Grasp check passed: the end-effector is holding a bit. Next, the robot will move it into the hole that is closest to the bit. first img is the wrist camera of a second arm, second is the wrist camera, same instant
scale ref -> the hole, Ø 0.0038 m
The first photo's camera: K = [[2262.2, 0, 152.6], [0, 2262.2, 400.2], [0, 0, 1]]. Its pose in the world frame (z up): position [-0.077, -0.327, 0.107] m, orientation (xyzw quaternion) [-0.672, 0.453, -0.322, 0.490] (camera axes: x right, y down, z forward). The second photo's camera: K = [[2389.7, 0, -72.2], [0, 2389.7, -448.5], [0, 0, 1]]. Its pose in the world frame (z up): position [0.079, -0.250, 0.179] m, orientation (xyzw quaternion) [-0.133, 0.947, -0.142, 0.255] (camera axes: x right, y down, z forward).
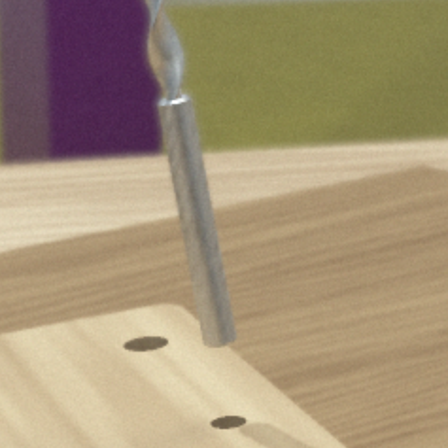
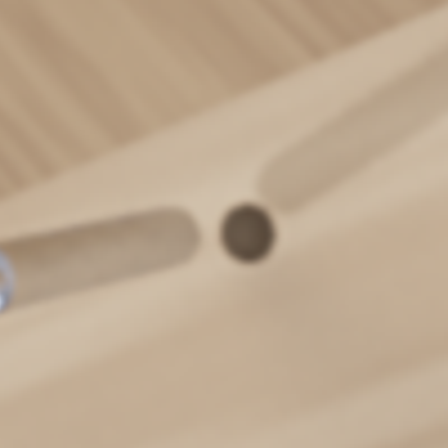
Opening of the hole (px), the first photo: (228, 422)
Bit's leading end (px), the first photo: (220, 343)
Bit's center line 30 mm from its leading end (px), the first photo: (166, 61)
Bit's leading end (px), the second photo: (175, 235)
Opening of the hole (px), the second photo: (247, 233)
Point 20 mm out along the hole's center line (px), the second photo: (140, 230)
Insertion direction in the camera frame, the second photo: [0.42, 0.26, 0.87]
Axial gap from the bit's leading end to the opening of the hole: 8.1 mm
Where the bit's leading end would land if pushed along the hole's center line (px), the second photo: (217, 235)
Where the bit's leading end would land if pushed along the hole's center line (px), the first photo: (227, 415)
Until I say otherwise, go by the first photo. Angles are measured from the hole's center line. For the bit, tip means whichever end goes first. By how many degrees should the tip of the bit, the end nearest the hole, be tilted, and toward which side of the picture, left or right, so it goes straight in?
5° to the left
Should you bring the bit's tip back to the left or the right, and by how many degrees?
The left, 5°
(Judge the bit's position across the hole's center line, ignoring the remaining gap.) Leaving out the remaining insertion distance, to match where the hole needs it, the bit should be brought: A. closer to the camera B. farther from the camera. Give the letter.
A
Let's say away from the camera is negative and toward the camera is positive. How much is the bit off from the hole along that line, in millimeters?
-2.0 mm
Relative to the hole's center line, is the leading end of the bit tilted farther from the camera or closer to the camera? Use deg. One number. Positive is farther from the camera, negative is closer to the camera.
-4
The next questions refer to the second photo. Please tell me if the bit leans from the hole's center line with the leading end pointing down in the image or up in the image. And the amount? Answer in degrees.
Up, 6°
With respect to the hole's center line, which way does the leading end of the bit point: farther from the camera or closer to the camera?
Closer
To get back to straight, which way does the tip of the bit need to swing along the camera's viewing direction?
Away from the camera
